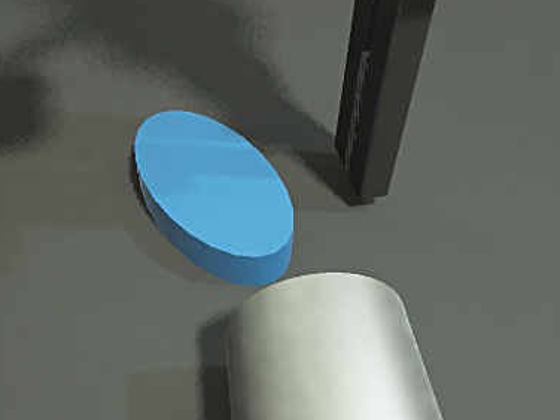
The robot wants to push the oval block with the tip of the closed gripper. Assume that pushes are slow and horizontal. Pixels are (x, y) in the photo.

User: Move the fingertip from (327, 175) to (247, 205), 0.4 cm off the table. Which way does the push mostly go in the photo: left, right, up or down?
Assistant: left

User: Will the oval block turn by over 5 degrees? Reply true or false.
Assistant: true
